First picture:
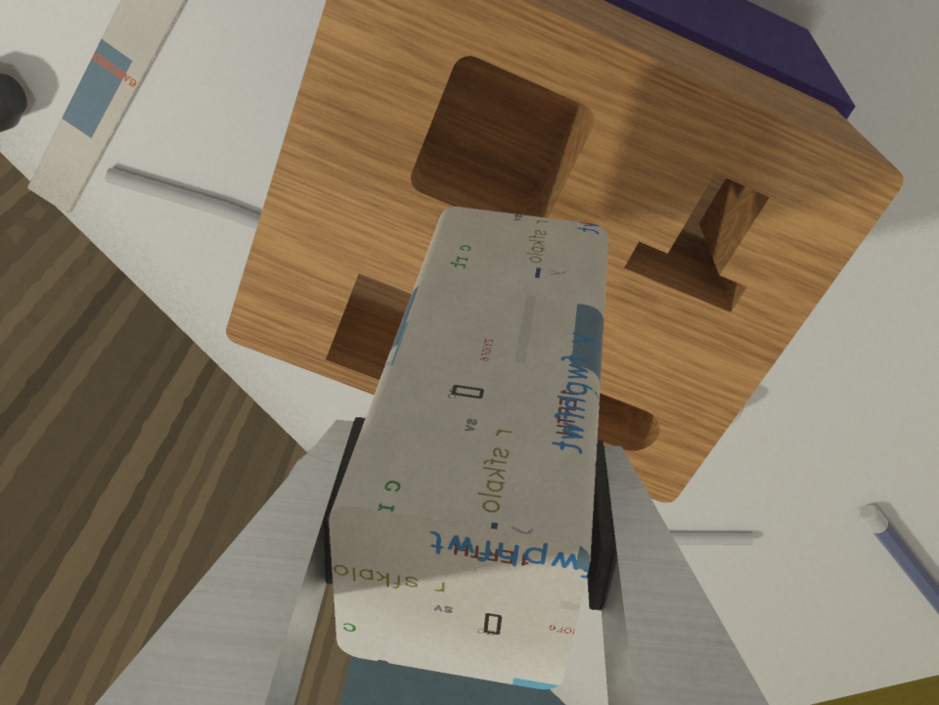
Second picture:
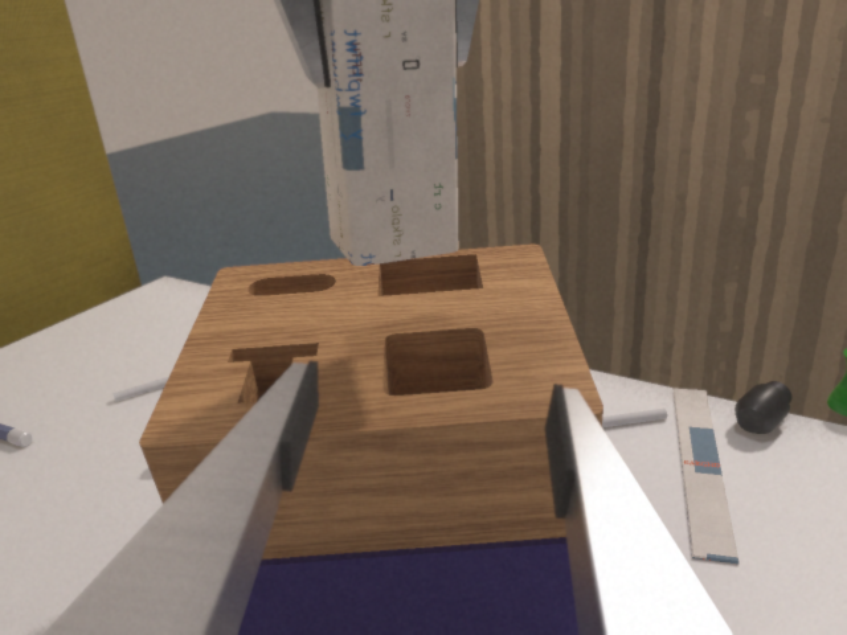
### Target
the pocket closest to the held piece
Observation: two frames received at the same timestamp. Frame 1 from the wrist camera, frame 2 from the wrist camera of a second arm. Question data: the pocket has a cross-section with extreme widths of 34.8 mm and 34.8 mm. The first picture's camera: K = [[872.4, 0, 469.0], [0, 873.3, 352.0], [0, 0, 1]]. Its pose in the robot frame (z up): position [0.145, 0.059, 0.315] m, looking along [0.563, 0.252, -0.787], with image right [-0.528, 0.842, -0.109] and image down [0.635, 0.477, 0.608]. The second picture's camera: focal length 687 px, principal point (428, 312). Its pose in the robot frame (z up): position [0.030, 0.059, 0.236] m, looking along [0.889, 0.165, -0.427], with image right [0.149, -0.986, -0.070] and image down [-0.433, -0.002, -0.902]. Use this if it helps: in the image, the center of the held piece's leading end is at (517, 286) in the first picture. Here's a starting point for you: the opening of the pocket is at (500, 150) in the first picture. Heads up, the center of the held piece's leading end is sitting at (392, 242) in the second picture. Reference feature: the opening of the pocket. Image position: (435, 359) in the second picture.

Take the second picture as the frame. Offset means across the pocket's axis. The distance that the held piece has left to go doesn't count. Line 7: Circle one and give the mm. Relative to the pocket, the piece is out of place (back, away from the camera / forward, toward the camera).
Back, away from the camera, 14 mm
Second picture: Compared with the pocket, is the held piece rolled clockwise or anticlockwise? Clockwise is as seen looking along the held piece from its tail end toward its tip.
anticlockwise
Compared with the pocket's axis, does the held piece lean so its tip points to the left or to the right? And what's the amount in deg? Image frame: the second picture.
left, 3°
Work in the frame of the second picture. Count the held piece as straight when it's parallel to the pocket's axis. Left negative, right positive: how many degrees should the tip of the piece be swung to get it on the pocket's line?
3°
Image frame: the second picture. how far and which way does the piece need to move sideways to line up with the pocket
11 mm right
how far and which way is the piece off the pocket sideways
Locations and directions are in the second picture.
11 mm left
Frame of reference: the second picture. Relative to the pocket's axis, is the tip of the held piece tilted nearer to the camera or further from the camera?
nearer
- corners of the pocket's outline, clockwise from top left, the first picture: (459, 50), (600, 112), (536, 240), (405, 186)
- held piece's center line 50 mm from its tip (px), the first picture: (483, 454)
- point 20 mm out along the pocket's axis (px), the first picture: (497, 180)
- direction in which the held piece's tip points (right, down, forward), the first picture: [0.15, -0.61, 0.78]
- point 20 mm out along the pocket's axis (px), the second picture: (432, 308)
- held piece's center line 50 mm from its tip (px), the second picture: (383, 77)
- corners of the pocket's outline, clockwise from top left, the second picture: (384, 334), (482, 327), (494, 388), (382, 396)
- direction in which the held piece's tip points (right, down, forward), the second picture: [0.03, 0.91, 0.41]
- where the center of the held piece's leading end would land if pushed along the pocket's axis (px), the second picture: (402, 339)
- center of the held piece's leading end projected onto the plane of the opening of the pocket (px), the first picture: (520, 217)
